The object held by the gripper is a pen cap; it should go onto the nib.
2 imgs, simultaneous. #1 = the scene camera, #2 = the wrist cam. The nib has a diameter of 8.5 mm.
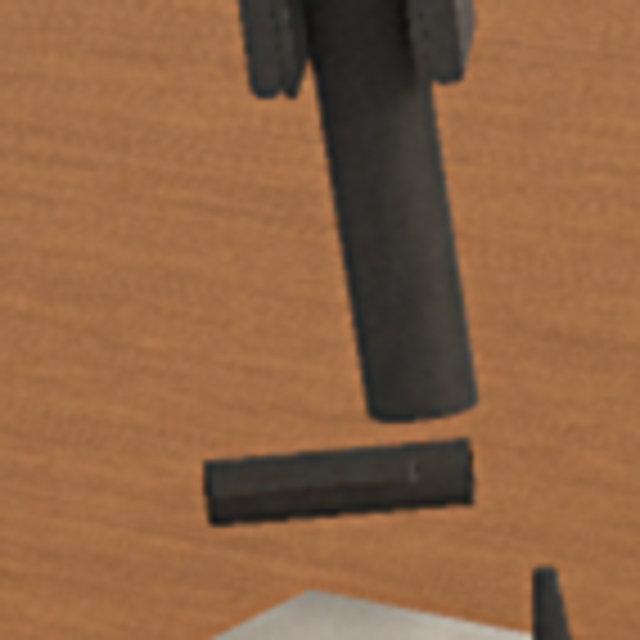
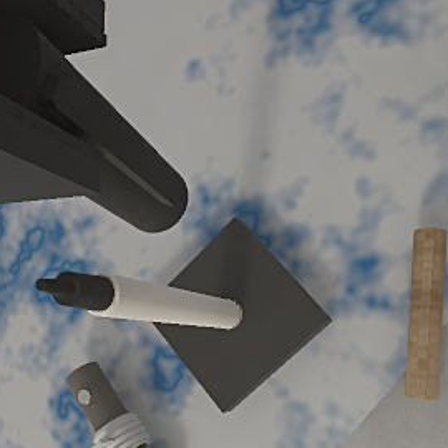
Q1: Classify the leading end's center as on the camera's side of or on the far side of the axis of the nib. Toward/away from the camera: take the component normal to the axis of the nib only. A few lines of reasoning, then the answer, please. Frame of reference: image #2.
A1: Image #2: leading end at (156, 199), nib at (40, 284)
Image #1: leading end at (423, 410), nib at (544, 570)
Let g be the gap along the axis, d the offset away from image #2's camera, and s the offset downward in image #2
s ≈ -21.2 mm
In image #2 it looks -16.9 mm out along the axis: 0.62 g + 0.77 d + 0.11 s = -16.9
In image #1 it looks 17.7 mm out along the axis: 0.94 g - 0.32 d - 0.13 s = 17.7
Solving: g = 7.4 mm, d = -24.9 mm
Answer: Camera's side
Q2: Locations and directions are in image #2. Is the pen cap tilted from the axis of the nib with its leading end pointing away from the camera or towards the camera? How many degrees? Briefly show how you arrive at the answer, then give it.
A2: Leading end at (156, 199)
30 mm back along its center line: (71, 132)
If it were straight, that would be at (47, 144)
The difference has a component of 17.9 px towards the camera
At about 6.37 px/mm, that's 17.9 / 6.37 = 2.8 mm
Its rear end leans asin(2.8 / 30) = 5° that way, so its leading end points away from the camera
Answer: Away, 5°
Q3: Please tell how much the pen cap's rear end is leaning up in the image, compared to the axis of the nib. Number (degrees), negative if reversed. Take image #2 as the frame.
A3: 4
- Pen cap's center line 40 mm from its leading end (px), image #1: (362, 19)
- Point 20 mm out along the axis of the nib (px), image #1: (522, 376)
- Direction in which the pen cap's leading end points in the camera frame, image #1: [0.12, 0.91, 0.39]
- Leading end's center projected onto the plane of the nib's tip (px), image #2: (174, 209)
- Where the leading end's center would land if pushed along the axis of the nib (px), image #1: (431, 478)
